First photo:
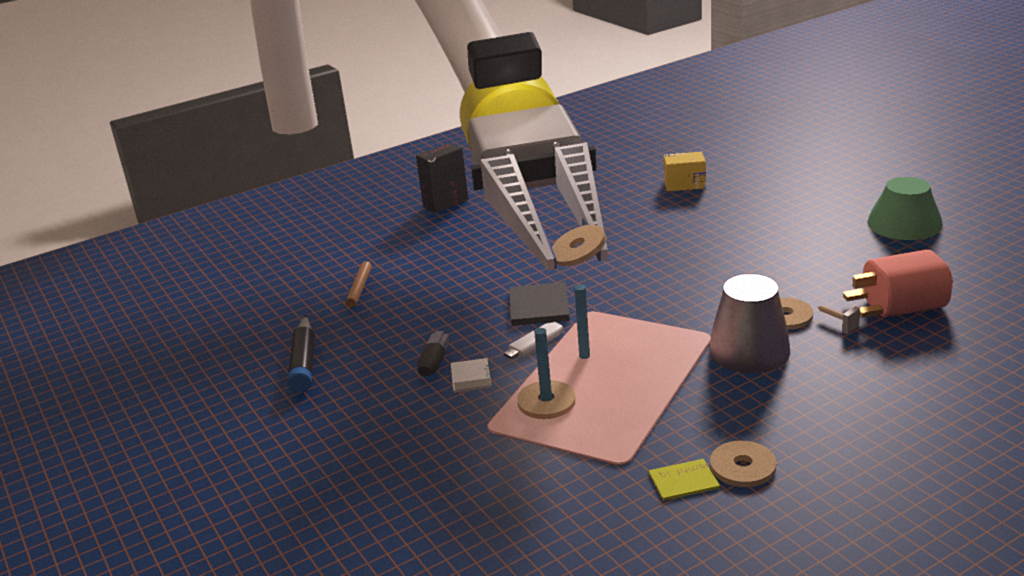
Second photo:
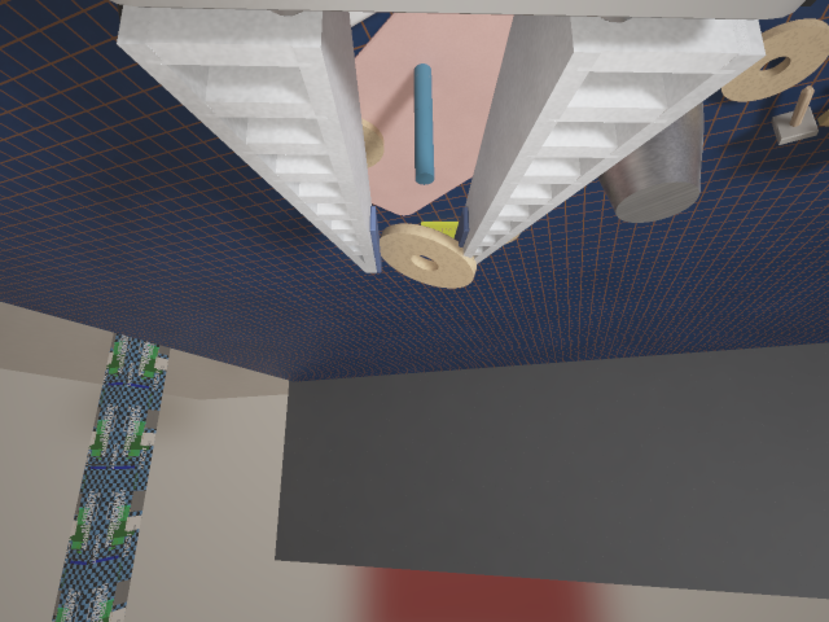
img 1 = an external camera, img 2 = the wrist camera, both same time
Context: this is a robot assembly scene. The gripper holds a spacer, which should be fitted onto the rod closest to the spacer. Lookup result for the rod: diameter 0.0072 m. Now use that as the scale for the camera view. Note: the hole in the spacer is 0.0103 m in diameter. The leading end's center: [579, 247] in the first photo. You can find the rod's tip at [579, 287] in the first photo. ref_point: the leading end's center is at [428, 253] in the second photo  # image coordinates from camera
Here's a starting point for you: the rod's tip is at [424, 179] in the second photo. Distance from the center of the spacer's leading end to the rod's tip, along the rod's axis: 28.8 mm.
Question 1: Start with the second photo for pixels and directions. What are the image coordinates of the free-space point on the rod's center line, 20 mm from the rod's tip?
[425, 227]
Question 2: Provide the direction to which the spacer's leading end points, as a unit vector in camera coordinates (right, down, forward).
[0.34, -0.89, 0.32]
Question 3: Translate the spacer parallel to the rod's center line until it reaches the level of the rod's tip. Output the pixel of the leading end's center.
[426, 183]
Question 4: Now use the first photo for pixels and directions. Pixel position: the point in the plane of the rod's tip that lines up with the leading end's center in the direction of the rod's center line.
[582, 288]
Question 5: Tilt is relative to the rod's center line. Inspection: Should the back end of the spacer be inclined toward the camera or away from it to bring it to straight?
The back end should be inclined 4° away from the camera.
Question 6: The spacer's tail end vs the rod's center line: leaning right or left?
Left
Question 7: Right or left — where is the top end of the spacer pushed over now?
It is pushed over to the left.
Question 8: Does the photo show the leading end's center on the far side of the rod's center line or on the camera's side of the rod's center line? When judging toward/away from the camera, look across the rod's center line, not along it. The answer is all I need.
Camera's side
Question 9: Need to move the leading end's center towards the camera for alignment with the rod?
No
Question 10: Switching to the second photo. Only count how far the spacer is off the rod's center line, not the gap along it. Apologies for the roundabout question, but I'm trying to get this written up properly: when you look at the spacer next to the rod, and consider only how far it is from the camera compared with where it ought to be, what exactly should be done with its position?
Move it closer to the camera
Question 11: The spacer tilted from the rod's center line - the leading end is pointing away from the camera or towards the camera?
Away
